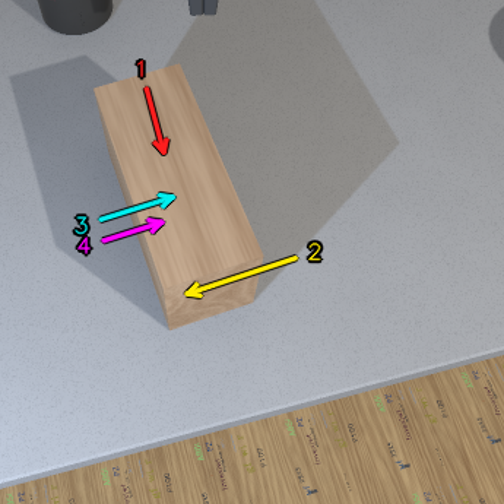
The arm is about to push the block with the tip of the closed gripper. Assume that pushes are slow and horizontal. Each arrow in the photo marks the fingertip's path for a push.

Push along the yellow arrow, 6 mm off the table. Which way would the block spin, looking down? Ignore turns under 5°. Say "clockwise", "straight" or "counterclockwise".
clockwise
